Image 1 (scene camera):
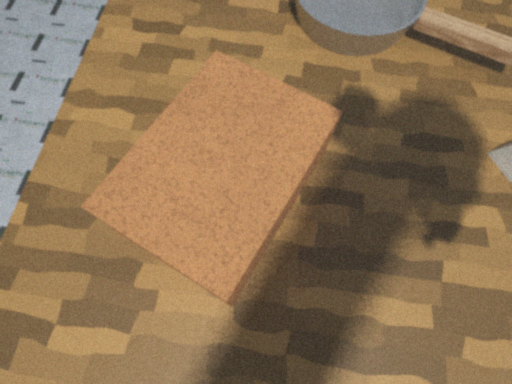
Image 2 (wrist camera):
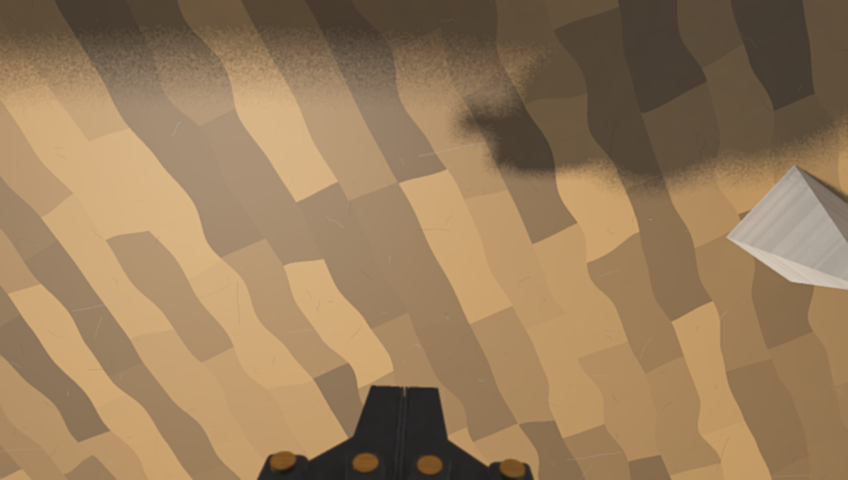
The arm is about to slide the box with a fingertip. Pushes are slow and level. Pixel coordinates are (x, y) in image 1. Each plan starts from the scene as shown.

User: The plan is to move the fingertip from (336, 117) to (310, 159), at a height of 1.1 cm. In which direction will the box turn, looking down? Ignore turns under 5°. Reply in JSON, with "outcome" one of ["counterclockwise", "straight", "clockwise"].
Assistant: {"outcome": "clockwise"}

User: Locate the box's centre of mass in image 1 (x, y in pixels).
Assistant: (223, 173)

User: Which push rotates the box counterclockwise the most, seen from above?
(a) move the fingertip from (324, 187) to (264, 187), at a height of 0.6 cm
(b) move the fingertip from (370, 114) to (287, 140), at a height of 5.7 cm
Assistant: (b)
